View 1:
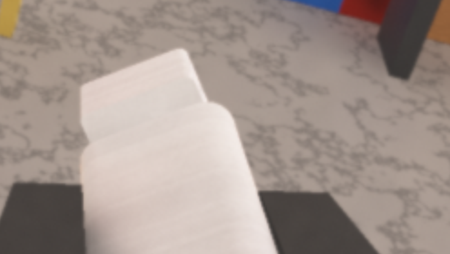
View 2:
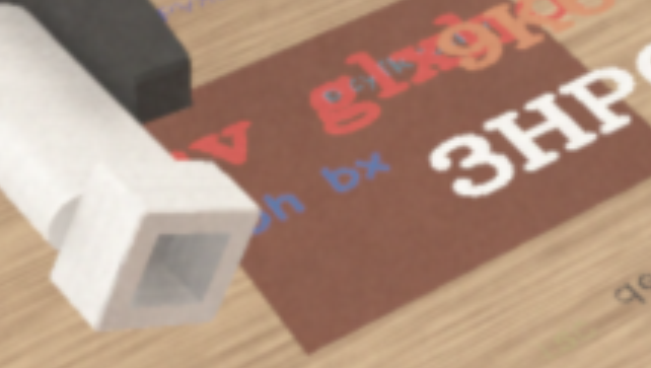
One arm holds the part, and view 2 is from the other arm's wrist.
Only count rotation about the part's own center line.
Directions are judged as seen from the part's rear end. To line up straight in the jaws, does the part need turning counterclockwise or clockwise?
Clockwise
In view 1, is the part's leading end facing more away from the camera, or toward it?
Away
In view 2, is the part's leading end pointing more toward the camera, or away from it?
Toward
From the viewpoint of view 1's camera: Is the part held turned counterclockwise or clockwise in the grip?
Counterclockwise
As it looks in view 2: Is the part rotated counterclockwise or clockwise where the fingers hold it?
Clockwise
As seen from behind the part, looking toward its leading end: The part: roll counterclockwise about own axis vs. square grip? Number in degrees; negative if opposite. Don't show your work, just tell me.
25
